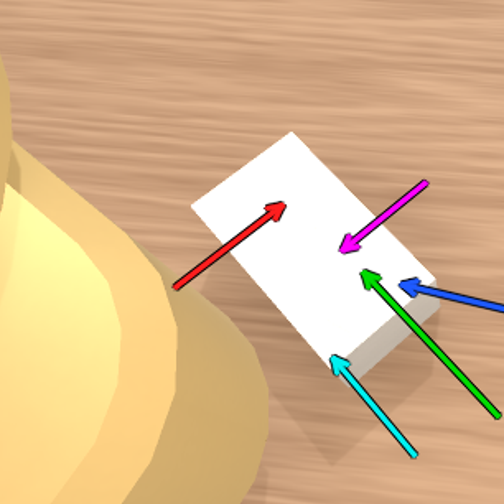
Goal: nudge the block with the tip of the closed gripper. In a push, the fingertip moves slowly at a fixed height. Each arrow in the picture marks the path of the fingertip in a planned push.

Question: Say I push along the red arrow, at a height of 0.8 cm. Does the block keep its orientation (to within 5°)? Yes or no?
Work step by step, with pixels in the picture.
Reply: The push goes from [175, 287] to [281, 205].
In the picture, it goes mostly right.
The center of mass is at [319, 258]. Projected to the push's height, it's at [322, 263].
The push's line passes above the center of mass.
Pushing right, above the center of mass, turns it clockwise.
Answer: No
